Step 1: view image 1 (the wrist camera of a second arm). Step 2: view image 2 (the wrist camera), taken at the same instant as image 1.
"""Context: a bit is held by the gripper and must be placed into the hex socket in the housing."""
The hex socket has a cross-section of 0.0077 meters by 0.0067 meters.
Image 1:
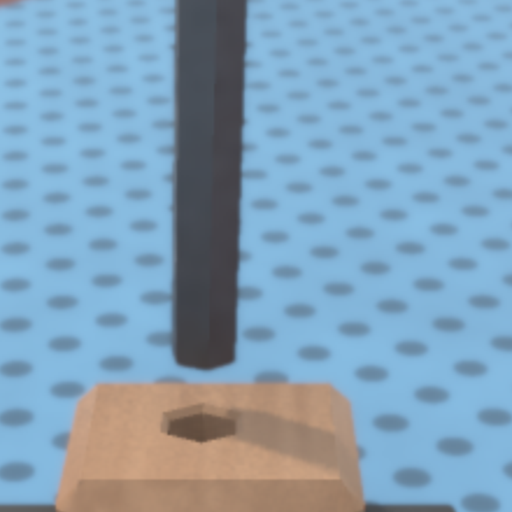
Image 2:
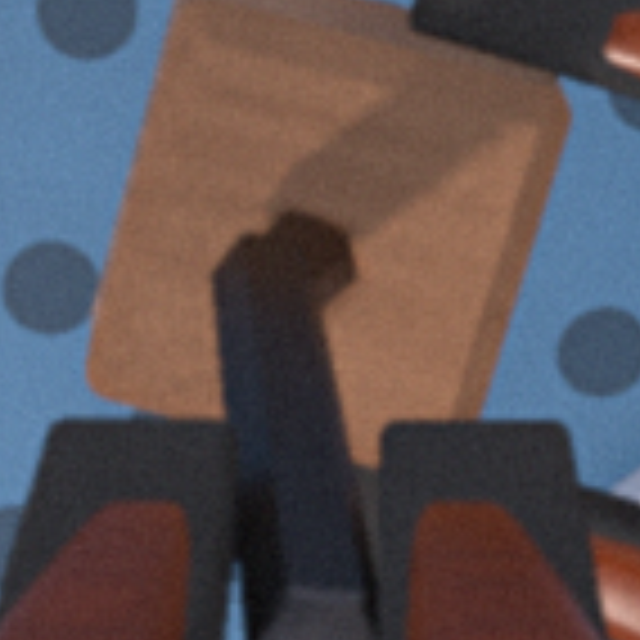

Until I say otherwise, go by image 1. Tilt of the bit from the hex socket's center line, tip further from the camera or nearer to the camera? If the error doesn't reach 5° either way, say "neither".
neither
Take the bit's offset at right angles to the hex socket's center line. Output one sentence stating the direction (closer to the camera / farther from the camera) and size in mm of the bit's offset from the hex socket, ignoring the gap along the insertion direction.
The bit is 2.9 mm farther from the camera.
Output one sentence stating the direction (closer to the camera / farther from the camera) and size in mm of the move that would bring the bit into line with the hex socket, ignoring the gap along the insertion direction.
Move it 2.9 mm closer to the camera.
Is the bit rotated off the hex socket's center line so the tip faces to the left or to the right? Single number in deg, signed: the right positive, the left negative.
-2
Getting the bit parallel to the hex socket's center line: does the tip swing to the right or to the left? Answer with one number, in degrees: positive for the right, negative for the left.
2
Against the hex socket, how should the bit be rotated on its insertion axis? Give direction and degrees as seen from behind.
Clockwise 9°
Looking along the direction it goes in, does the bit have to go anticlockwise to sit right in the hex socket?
No
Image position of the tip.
[203, 359]
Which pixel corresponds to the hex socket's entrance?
[202, 422]
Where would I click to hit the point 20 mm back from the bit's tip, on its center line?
[207, 160]
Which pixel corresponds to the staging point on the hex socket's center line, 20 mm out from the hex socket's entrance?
[199, 227]
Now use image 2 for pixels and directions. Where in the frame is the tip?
[263, 277]
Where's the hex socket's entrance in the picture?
[303, 265]
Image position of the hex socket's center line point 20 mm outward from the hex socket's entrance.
[310, 360]
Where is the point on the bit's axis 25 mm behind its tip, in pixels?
[280, 394]
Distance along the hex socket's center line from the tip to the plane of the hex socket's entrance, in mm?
5.5 mm
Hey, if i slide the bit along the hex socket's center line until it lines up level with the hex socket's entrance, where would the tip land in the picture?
[262, 253]
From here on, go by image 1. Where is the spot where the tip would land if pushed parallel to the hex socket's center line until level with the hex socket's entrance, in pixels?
[203, 410]
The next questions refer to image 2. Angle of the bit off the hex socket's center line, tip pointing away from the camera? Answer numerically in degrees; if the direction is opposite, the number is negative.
1
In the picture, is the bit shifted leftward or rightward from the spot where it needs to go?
It's shifted leftward.
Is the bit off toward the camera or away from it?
toward
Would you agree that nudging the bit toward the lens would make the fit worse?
Yes
